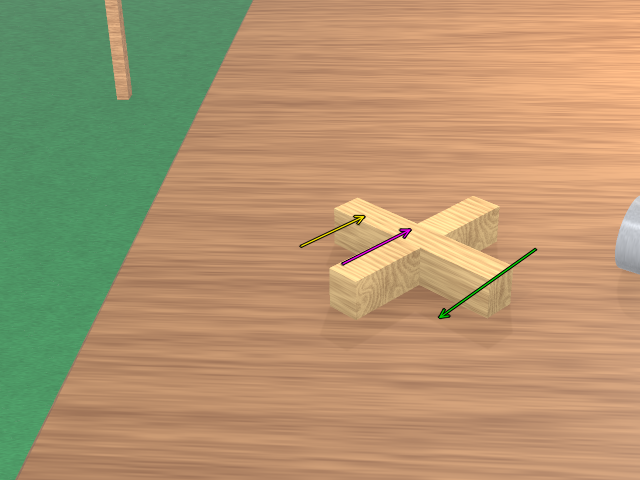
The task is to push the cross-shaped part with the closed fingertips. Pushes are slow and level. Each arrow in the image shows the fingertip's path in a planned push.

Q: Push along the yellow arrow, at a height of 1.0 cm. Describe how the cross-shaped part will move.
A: It slides, and turns clockwise by about 25° (seen from above).
